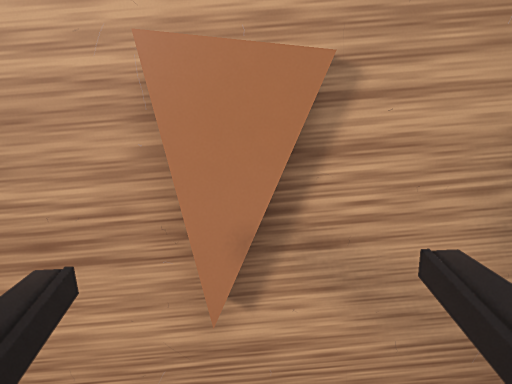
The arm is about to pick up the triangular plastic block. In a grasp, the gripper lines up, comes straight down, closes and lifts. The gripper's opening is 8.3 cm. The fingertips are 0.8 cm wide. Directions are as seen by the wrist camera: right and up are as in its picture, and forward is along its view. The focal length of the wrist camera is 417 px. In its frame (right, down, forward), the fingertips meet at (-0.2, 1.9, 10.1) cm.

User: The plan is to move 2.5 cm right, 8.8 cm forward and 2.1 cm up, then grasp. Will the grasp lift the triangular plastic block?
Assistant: No.

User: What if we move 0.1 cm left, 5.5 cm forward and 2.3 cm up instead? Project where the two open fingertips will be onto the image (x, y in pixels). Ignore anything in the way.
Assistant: (137, 188) and (359, 178)

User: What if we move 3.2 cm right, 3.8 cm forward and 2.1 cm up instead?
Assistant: (223, 192) and (470, 181)

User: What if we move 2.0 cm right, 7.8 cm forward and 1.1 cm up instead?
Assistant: (202, 216) and (394, 207)

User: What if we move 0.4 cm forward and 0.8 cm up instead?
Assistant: (83, 244) and (412, 228)

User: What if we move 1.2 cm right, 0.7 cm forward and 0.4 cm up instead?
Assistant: (135, 258) and (454, 242)

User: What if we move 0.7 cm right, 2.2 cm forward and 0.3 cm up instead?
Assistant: (134, 252) and (414, 238)

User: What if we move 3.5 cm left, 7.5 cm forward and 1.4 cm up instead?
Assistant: (71, 209) and (267, 200)
